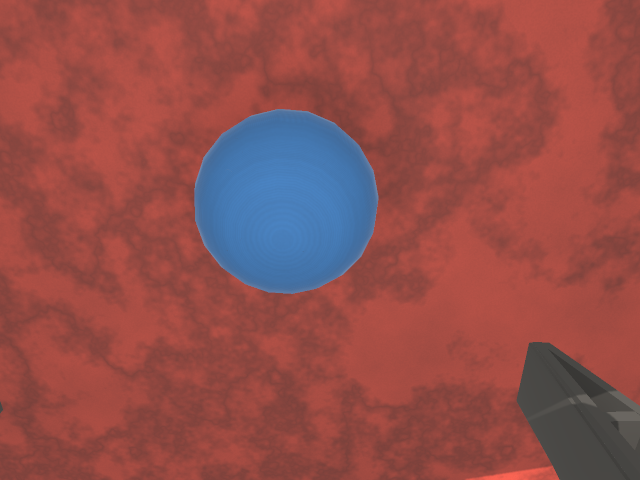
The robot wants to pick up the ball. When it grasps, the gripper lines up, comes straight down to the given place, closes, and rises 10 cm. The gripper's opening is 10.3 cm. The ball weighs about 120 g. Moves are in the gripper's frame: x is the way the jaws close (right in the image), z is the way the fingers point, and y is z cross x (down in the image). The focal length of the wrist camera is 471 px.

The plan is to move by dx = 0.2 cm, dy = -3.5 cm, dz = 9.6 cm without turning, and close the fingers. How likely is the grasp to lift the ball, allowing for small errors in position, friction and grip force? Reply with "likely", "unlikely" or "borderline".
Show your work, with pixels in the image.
Open fingertips: [137, 115] and [431, 113]
Their height above the table: 4.8 cm
Way in: clear.
The fingers overlap it by 1.0 cm from their tips.
They meet a corner or a slope.
That's too steep for friction to hold.
Answer: unlikely

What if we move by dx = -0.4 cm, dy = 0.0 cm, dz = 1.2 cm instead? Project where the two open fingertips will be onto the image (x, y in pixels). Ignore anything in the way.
[7, 343] and [481, 336]

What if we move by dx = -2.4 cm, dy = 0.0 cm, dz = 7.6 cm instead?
[56, 229] and [360, 226]

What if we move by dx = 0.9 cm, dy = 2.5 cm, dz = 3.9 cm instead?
[130, 359] and [482, 353]

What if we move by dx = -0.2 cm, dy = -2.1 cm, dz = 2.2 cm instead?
[19, 237] and [490, 232]
